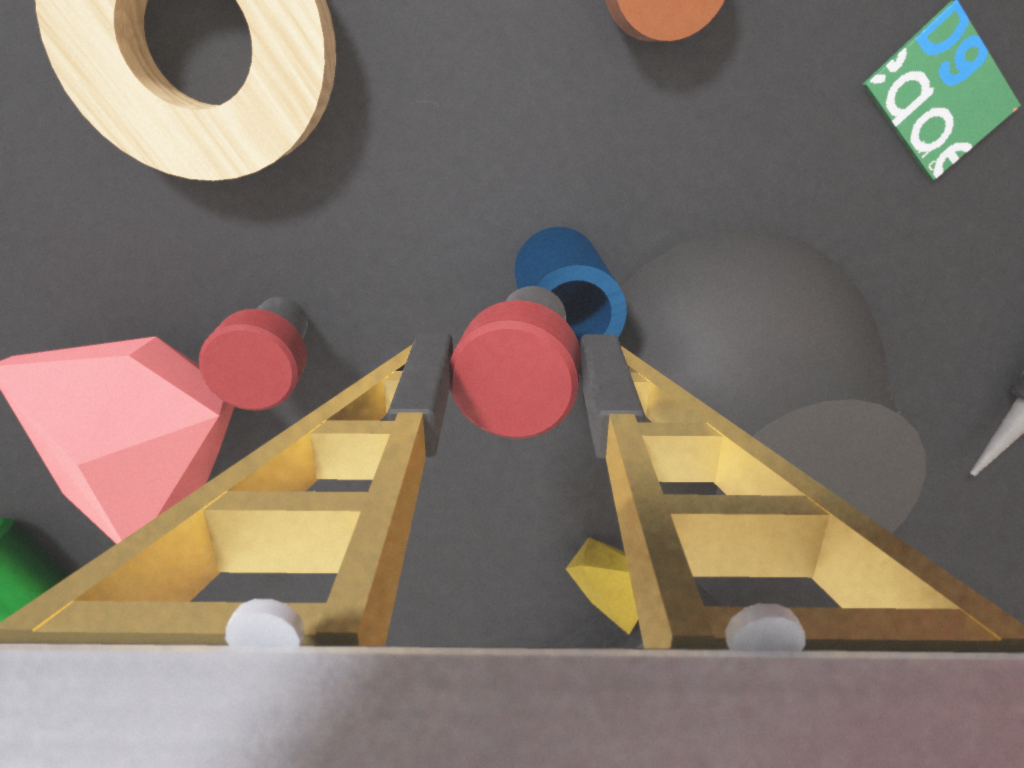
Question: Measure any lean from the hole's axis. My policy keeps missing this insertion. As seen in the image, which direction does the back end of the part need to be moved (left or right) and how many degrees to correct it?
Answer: Right, 11 degrees
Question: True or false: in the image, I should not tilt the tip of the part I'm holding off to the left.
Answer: False
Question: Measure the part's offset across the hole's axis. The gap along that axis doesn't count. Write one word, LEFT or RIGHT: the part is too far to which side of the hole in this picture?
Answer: LEFT
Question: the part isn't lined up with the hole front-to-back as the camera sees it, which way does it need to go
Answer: back, away from the camera
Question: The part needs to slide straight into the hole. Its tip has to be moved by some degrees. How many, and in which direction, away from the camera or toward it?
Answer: 4 degrees, toward the camera.
